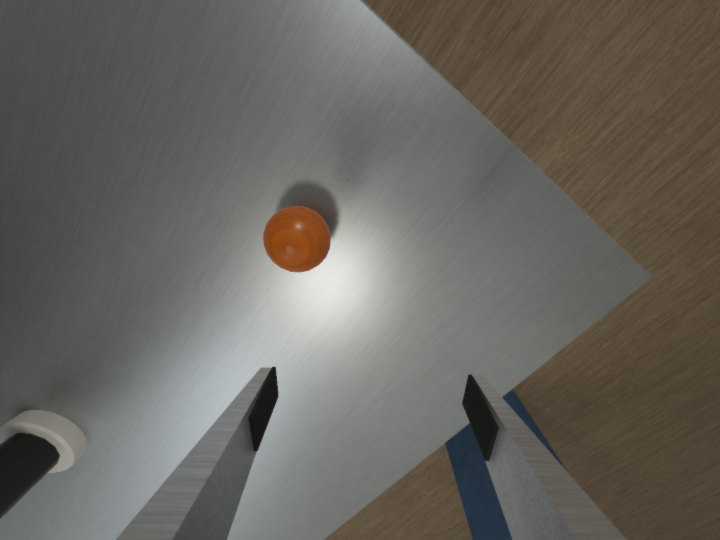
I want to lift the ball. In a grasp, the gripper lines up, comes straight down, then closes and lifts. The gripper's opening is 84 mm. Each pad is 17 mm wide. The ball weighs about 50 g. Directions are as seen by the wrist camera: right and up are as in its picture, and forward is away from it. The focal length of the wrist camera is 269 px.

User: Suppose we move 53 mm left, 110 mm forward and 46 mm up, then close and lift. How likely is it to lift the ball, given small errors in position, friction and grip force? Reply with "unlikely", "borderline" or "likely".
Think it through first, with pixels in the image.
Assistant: Open fingertips: [254, 274] and [352, 277]
Their height above the table: 31 mm
Way in: clear.
The fingers overlap it by 11 mm from their tips.
They only catch its edge, so the first finger pushes it aside.
Answer: unlikely

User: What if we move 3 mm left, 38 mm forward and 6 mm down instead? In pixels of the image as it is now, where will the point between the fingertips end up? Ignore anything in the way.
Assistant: [362, 366]

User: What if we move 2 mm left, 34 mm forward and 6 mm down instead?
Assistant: [364, 370]

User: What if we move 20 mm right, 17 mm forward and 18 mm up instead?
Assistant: [408, 336]

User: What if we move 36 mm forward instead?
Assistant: [367, 358]
